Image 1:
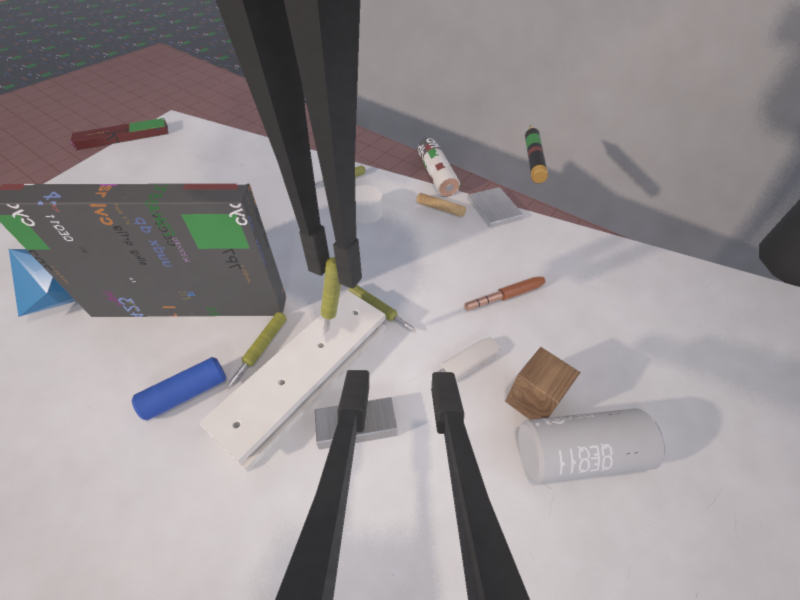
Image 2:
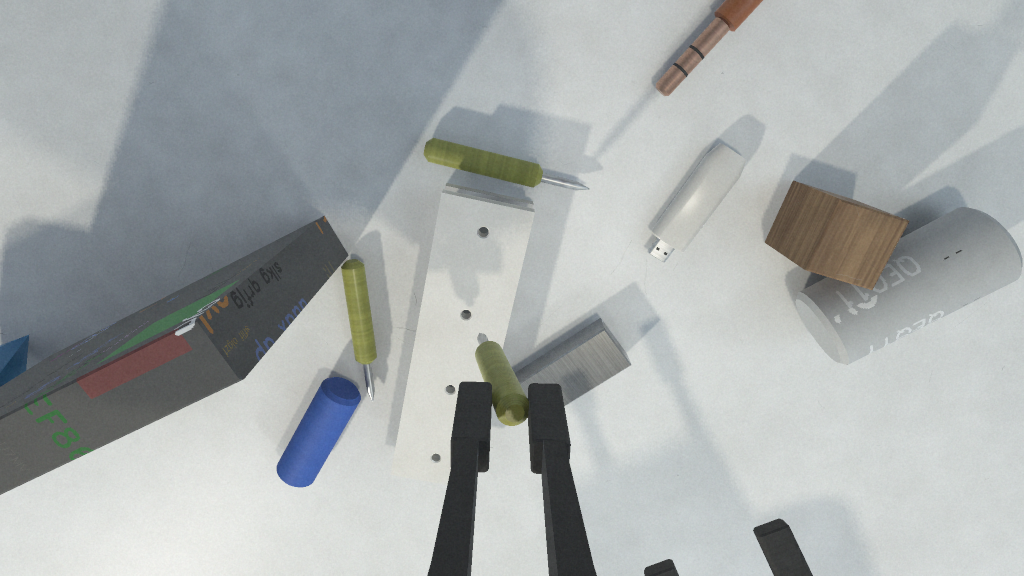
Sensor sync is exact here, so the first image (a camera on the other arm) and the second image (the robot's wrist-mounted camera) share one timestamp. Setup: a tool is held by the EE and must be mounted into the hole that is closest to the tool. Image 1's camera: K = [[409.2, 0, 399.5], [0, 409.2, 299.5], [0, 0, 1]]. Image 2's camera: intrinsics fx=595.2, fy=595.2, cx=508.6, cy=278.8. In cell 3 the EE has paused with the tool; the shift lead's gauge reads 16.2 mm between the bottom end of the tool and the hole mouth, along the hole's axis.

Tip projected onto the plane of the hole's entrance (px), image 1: (329, 348)
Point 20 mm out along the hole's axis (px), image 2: (462, 337)
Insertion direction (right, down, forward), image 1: [-0.01, 0.63, 0.78]
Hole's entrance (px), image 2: (466, 314)
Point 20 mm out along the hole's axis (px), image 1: (316, 326)
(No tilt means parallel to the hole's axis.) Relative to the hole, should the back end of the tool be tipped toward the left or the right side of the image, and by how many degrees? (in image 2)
Toward the left side, 9.7 degrees
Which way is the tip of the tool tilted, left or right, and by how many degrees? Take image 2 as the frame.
Left, 9.7 degrees
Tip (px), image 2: (479, 333)
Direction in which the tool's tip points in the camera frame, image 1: [-0.22, 0.62, 0.75]
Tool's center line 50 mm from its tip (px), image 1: (333, 277)
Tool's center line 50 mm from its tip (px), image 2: (506, 393)
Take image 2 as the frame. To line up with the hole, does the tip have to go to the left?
Yes
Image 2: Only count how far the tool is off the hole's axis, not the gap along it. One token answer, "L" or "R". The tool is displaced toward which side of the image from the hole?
R
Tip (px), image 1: (325, 333)
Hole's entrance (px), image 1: (321, 344)
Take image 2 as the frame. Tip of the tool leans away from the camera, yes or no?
Yes
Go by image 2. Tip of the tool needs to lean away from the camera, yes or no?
No
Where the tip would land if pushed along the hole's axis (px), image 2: (481, 315)
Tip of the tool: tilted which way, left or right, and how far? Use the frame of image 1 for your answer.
11.7° to the left
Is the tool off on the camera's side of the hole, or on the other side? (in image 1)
the camera's side
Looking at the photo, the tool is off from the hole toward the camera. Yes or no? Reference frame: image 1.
Yes
